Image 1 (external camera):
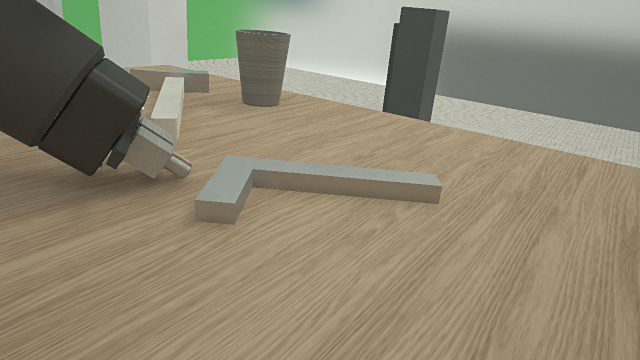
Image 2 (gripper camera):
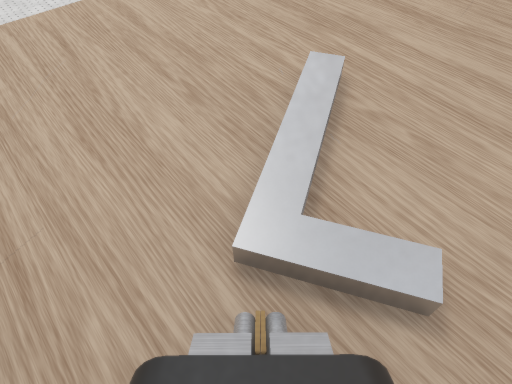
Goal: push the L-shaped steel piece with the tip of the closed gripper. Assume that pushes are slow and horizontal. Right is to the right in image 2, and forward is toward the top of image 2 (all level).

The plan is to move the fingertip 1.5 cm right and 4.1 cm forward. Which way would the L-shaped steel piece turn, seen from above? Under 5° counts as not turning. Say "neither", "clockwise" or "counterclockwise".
neither

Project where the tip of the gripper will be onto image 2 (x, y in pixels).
(293, 225)

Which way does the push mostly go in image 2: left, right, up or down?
up
